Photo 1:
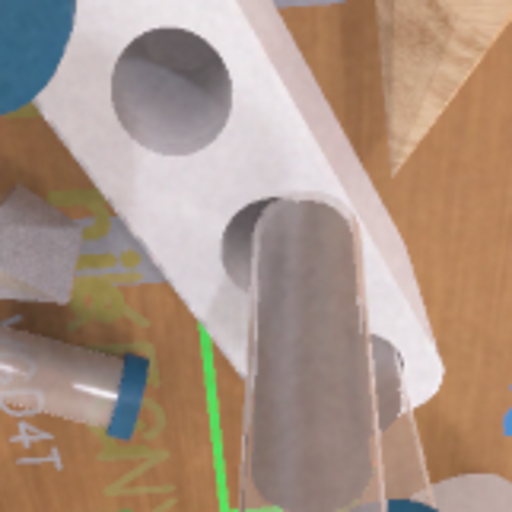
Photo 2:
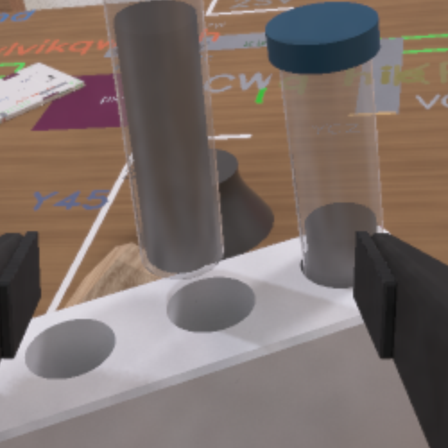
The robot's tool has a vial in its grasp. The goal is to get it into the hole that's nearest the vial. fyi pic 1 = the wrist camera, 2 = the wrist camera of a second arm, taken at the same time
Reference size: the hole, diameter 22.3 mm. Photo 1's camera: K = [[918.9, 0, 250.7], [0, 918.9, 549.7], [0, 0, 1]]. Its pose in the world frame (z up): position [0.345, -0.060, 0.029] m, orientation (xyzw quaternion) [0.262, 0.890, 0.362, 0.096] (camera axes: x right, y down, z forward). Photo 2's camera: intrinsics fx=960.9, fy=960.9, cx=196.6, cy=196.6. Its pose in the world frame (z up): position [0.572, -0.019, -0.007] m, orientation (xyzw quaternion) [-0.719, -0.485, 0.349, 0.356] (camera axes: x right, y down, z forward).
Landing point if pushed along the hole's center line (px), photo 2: [189, 288]
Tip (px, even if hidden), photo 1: [306, 238]

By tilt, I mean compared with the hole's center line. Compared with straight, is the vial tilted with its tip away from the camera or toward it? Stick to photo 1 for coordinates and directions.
It's tilted with its tip toward the camera.

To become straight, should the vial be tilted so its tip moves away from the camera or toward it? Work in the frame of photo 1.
It should be tilted so its tip moves away from the camera.
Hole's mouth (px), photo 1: [274, 250]
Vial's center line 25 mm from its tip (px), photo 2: [172, 171]
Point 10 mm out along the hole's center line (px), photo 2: [204, 270]

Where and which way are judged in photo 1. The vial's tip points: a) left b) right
b

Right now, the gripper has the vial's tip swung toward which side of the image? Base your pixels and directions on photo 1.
Right
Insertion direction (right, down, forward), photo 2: [0.16, 0.85, 0.50]

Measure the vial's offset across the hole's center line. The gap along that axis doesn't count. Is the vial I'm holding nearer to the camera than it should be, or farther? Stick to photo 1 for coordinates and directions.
It's nearer than it should be.

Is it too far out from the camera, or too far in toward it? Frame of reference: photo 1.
Too far in toward the camera, 6 mm.
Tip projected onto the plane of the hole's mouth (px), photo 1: [303, 216]
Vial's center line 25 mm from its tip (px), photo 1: [308, 315]
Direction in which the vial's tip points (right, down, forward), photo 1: [0.03, -0.76, 0.65]
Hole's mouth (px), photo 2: [210, 303]

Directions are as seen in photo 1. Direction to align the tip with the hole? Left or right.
Left

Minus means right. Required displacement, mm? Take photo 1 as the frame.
7 mm
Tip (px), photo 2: [182, 255]

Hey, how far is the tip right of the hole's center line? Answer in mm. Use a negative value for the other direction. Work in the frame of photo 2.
-5

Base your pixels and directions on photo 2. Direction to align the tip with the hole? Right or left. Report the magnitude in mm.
5 mm right
